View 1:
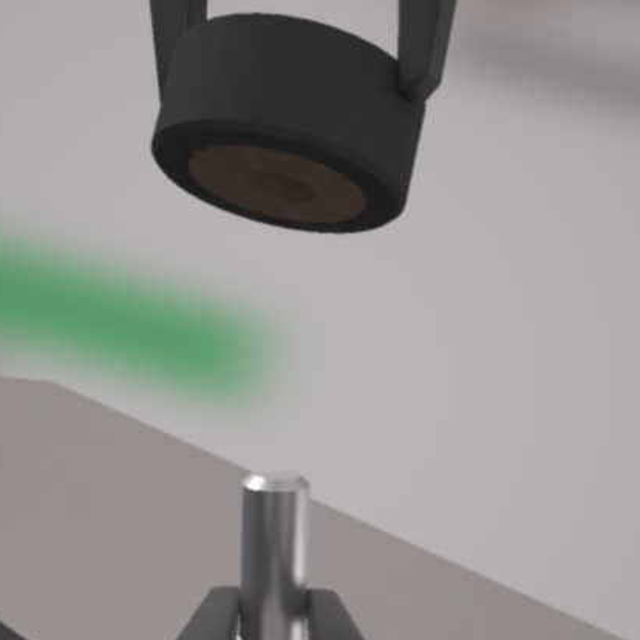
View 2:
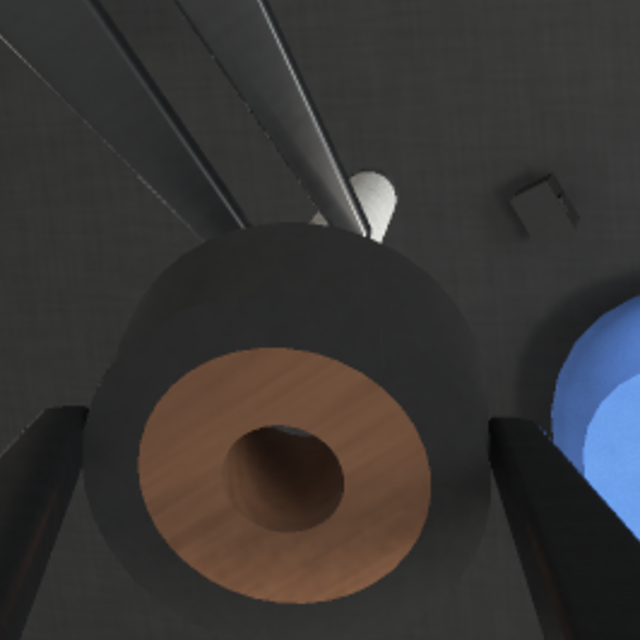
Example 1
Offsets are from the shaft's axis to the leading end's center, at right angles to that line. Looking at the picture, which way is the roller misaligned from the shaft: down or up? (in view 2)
Down
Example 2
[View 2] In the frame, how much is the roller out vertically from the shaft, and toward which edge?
2.4 mm, toward the bottom edge
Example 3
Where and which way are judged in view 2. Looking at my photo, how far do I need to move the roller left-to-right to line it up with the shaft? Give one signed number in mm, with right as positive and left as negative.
-2.9 mm
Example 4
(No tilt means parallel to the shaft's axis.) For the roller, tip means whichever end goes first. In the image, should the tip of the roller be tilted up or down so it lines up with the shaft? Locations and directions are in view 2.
down
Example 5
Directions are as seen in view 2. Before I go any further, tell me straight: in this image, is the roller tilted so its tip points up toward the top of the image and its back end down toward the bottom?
Yes
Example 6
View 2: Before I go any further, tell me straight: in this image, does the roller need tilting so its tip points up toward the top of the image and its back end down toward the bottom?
No
